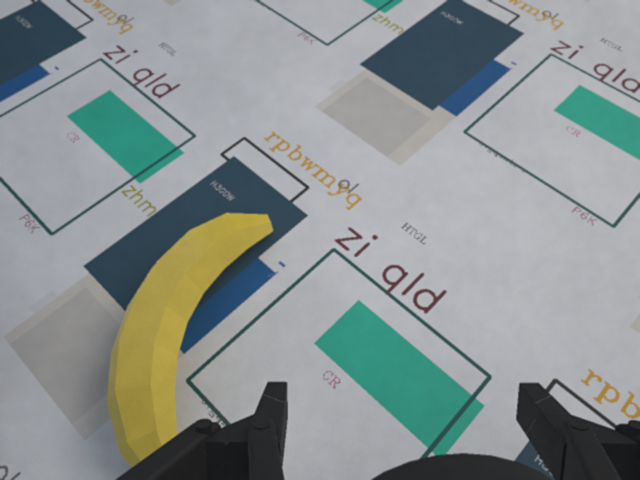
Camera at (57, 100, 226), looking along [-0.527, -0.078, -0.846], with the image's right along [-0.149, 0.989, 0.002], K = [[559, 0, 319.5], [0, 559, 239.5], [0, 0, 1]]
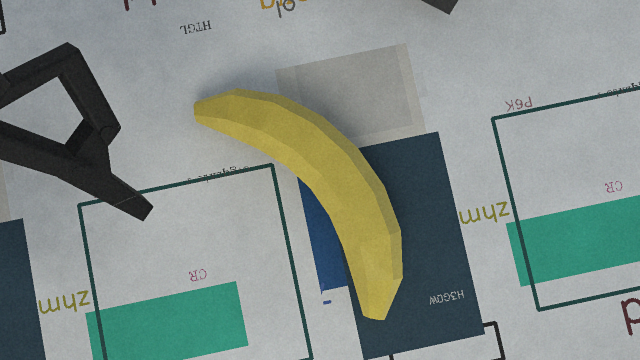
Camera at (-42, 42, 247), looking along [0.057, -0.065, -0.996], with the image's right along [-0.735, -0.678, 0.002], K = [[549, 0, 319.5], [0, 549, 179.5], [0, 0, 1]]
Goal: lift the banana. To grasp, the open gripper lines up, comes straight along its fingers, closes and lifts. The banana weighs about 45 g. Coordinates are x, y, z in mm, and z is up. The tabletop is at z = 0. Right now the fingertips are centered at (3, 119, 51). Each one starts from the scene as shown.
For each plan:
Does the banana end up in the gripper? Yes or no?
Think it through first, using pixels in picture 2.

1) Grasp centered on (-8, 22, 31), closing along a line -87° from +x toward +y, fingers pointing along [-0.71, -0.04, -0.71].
Open fingertips: (230, 200) and (346, 62)
Their height above the table: 31 mm
Way in: clear.
Between the pads: nothing. They close 5 mm short of it.
Answer: No

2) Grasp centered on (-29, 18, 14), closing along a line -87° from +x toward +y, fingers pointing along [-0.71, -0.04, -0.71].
Open fingertips: (279, 230) and (386, 100)
Their height above the table: 14 mm
Way in: clear.
The fingers overlap it by 19 mm from their tips.
Width at the pads: 26 mm
Once gripped, the pads press on it about 5° from head-on.
Weight: about 45 g
Center of mass: (321, 178)
The pads can hold that.
Answer: Yes

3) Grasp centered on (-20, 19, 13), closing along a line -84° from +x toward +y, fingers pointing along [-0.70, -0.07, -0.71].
Open fingertips: (266, 218) and (366, 85)
Their height above the table: 13 mm
Way in: clear.
The fingers overlap it by 21 mm from their tips.
Width at the pads: 26 mm
Once gripped, the pads press on it head-on.
Weight: about 45 g
Center of mass: (321, 178)
The pads can hold that.
Answer: Yes

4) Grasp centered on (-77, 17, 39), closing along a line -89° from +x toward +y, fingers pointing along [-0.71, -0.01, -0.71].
Open fingertips: (367, 313) and (491, 169)
Their height above the table: 39 mm
Way in: clear.
Between the pads: nothing. They close 17 mm to the side of it.
Answer: No

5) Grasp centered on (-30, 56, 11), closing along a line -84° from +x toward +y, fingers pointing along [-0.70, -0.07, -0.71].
Open fingertips: (224, 298) and (325, 163)
Their height above the table: 11 mm
Way in: a finger hits the banana at (286, 129).
Answer: No
